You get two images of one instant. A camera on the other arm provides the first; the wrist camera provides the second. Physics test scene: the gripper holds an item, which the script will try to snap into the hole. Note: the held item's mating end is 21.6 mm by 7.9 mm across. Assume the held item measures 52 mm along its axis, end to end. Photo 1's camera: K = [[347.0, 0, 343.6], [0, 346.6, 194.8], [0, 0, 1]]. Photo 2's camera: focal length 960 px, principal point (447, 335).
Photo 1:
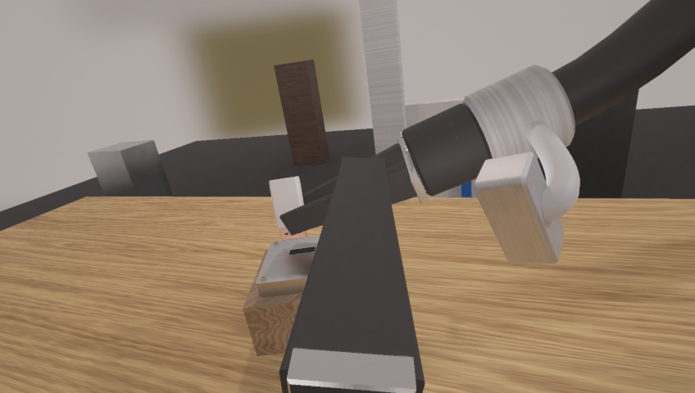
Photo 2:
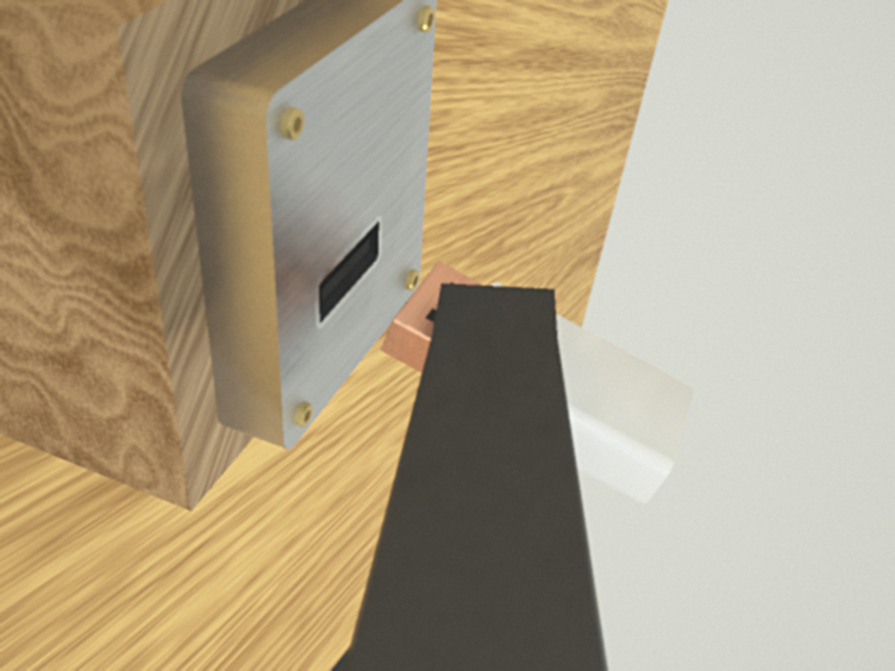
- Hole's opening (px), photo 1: (302, 250)
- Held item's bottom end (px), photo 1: (294, 237)
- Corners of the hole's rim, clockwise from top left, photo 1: (290, 249), (315, 246), (314, 251), (289, 254)
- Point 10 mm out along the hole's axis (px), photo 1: (300, 240)
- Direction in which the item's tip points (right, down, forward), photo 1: [0.15, 0.98, 0.11]
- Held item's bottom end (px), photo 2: (410, 303)
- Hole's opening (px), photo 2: (350, 270)
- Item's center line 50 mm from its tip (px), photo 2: (660, 439)
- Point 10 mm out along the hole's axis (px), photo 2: (403, 286)
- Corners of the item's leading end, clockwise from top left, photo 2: (439, 259), (425, 290), (379, 351), (392, 318)
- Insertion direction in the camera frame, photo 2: [-0.92, -0.29, 0.27]
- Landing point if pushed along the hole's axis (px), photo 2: (366, 290)
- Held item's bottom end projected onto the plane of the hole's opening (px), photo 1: (296, 246)

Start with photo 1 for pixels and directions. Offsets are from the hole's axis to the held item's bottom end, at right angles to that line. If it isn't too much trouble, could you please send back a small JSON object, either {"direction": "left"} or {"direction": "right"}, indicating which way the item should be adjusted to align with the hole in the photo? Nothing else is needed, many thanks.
{"direction": "right"}

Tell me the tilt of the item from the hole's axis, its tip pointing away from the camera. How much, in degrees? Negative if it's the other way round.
-15

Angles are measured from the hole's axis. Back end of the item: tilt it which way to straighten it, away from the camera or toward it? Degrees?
Toward the camera, 15°

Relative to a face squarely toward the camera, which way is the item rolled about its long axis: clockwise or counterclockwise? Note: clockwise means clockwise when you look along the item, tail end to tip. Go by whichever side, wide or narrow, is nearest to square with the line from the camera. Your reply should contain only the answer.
Clockwise

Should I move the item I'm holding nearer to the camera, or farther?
I should move it nearer.

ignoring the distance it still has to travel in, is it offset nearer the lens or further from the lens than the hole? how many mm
further from the lens, 9.6 mm

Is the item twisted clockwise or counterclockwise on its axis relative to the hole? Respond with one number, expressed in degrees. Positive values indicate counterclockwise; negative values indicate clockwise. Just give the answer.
-4
